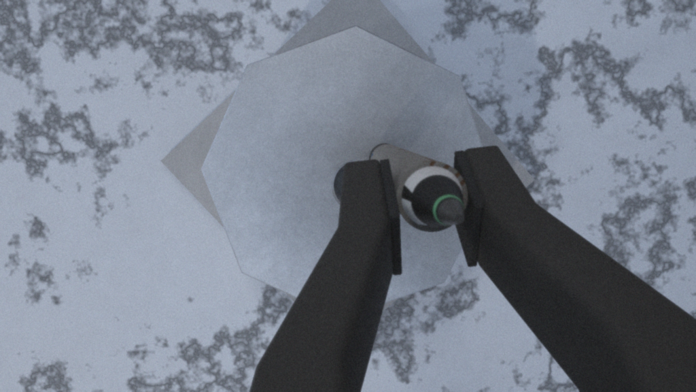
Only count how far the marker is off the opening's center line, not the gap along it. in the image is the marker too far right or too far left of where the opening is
too far right
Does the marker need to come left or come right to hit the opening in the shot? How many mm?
Left, 10.5 mm
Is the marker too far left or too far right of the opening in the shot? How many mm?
Right, 10.5 mm
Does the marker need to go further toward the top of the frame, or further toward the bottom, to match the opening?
Further toward the bottom
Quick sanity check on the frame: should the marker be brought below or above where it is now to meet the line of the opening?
Below
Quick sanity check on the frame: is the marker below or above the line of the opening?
Above
